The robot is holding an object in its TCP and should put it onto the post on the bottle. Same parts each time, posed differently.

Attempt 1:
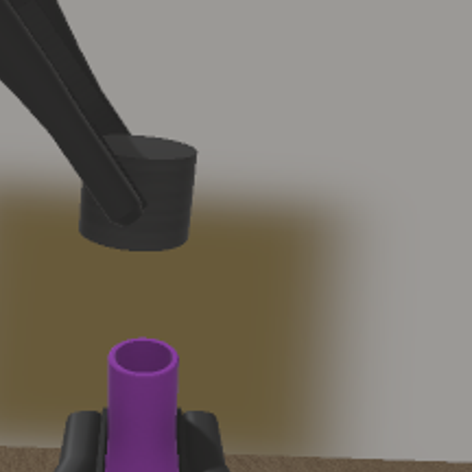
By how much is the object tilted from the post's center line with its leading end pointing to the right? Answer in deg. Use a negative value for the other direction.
-3.8
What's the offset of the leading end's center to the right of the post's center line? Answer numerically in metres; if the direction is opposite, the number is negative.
-0.002
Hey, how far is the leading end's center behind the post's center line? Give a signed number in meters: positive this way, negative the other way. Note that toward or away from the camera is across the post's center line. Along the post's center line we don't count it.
-0.003
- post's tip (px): (143, 356)

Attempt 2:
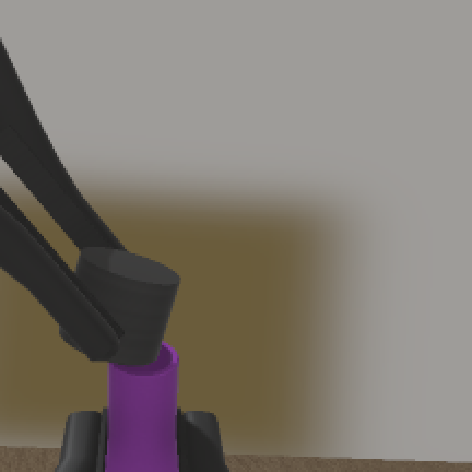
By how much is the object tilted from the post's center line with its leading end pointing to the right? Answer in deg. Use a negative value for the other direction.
-15.0
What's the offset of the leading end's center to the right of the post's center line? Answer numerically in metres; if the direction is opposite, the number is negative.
-0.007
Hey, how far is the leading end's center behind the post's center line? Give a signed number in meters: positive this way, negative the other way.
-0.001
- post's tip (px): (143, 356)

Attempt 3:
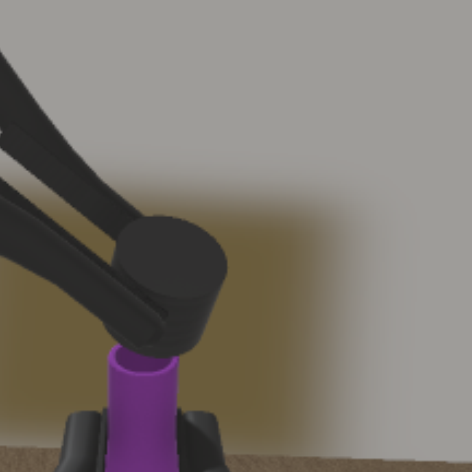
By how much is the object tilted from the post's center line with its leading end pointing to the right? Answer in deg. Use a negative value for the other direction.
-11.5
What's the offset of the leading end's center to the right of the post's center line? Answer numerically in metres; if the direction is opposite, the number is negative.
0.001
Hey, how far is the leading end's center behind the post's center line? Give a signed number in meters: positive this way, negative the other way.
-0.005
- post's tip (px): (143, 356)

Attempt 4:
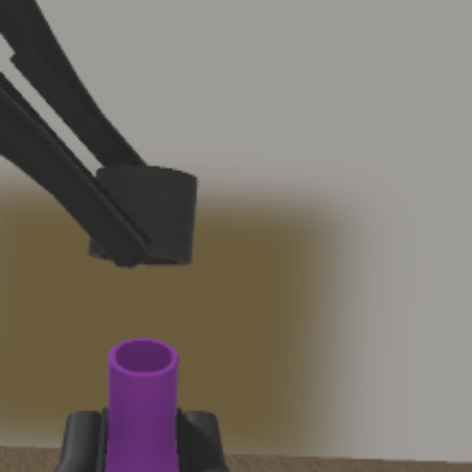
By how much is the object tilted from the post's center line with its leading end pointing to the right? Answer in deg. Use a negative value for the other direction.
-3.7
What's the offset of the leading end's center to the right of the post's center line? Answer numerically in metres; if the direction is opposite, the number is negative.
-0.001
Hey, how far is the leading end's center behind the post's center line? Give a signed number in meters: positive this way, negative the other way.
0.002
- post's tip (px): (143, 356)

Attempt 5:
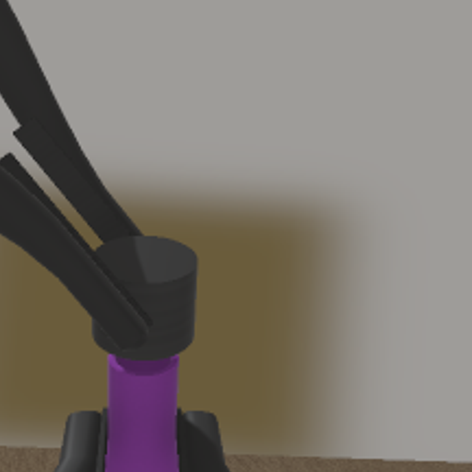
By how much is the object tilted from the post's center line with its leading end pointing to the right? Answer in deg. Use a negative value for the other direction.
0.0
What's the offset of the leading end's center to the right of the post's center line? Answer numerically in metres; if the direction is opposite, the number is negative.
0.000
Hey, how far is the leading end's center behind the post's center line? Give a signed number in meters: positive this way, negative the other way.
0.000
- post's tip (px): (143, 356)

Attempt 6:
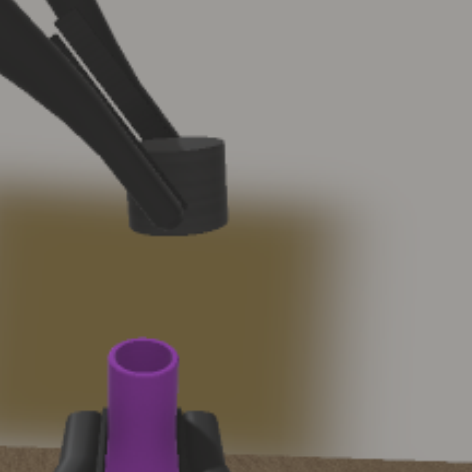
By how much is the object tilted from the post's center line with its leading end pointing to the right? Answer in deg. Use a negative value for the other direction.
5.4
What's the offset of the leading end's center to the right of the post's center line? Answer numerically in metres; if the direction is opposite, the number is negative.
0.006
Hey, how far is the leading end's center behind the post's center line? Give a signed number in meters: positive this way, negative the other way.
0.012
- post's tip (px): (143, 356)

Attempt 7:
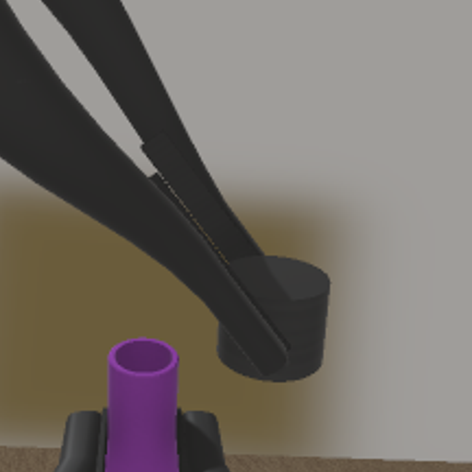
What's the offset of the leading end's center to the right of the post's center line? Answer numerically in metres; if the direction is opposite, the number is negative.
0.023
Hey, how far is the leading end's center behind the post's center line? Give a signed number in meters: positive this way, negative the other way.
-0.002
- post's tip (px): (143, 356)

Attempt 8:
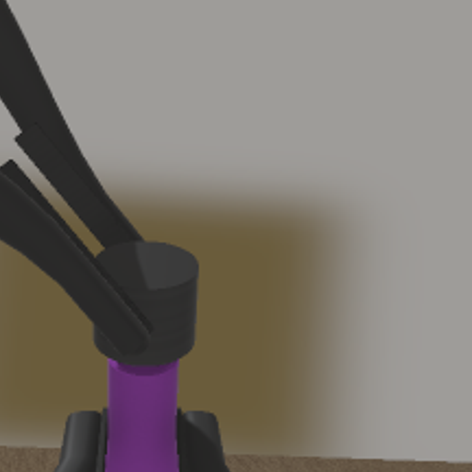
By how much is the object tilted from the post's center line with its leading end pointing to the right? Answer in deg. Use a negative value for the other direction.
0.0
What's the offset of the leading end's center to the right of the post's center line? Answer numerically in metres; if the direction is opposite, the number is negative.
0.000
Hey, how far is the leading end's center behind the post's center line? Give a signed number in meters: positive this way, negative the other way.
0.000
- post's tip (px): (143, 356)
